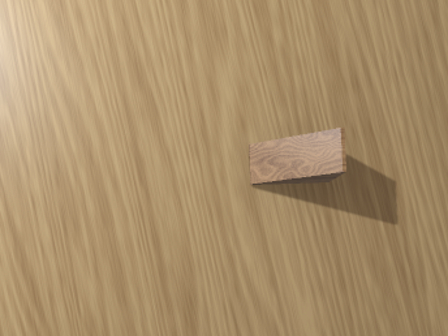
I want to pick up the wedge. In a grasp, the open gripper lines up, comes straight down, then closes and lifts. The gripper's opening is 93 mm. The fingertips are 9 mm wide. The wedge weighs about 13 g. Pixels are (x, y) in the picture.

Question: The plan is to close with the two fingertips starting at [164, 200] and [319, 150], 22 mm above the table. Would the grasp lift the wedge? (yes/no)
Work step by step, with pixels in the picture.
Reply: Way in: a finger hits the wedge at [335, 149].
Answer: no
